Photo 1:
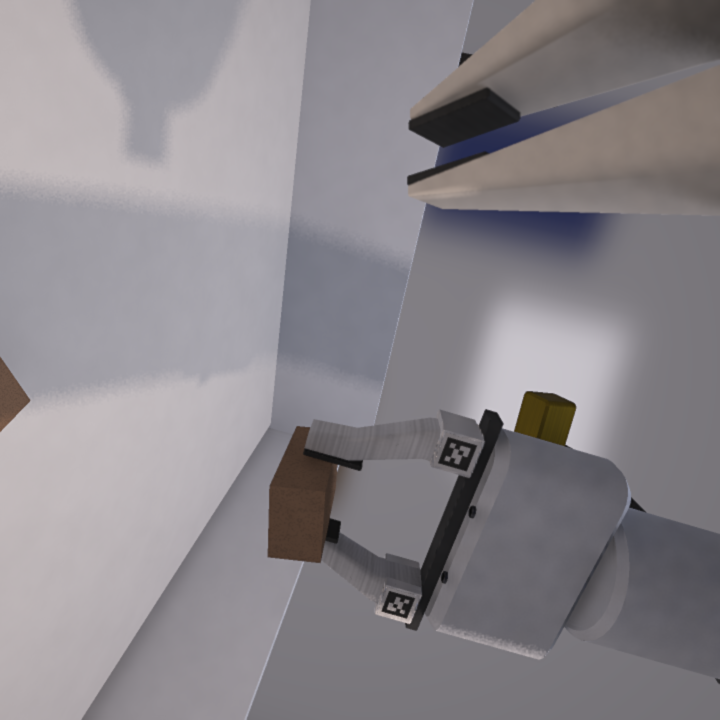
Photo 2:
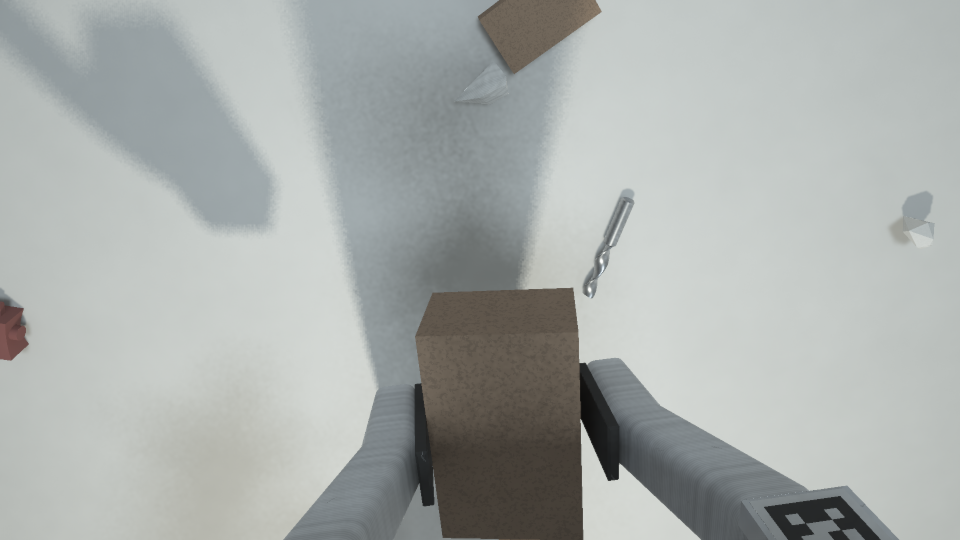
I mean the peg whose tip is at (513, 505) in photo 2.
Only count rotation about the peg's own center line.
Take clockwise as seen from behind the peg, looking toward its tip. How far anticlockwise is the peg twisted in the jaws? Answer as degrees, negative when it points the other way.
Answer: -11

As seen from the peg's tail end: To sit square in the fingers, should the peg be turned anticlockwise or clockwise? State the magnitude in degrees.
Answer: anticlockwise, 11°

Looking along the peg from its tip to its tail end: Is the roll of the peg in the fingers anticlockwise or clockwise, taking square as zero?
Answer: anticlockwise

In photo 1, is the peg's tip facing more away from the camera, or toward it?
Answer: toward

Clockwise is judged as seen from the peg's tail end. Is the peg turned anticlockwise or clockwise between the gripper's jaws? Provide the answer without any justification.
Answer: clockwise
